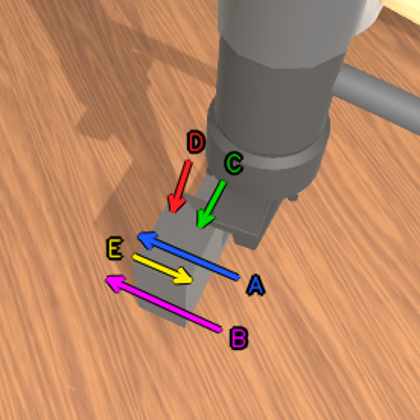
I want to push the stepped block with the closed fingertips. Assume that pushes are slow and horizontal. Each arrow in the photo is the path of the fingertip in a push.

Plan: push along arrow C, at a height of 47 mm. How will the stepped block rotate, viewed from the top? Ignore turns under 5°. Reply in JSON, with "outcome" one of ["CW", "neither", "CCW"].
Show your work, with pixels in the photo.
The push goes from (223, 182) to (200, 225).
In the photo, it goes mostly down.
The center of mass is at (188, 247). Projected to the push's height, it's at (189, 235).
The push's line passes through the center of mass.
Pushing down, through the center of mass, slides it with almost no turn.
Answer: {"outcome": "neither"}
